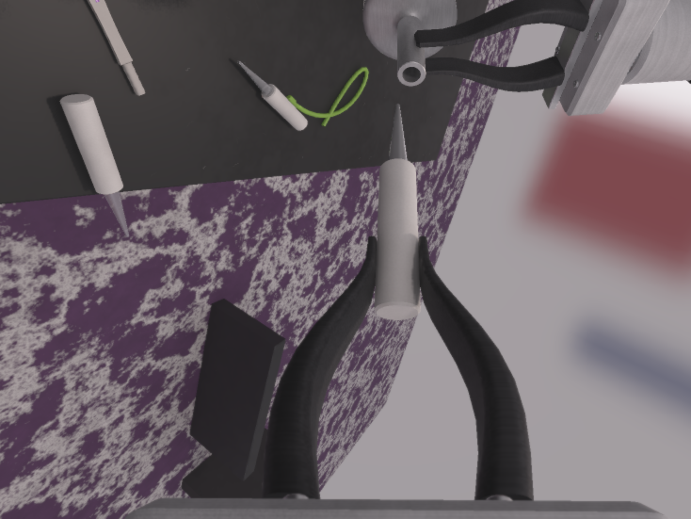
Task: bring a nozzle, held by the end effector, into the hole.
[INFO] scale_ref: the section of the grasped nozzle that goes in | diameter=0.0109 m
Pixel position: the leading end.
[397, 105]

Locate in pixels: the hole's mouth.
[411, 74]

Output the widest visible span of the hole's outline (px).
19

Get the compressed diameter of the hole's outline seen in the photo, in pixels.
16

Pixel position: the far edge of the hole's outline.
[411, 82]

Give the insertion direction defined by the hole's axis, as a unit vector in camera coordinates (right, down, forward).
[0.01, -0.83, 0.56]

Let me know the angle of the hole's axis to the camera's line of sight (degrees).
37

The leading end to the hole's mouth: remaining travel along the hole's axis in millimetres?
27 mm

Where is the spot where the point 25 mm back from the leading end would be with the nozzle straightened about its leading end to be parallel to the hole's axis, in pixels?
[397, 136]

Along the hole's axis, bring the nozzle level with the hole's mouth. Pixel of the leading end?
[397, 76]

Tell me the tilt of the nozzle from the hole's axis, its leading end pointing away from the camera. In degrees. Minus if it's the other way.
+2

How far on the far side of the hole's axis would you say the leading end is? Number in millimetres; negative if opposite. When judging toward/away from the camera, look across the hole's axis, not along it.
+1

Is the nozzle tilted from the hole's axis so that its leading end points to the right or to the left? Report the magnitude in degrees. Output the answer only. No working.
0°
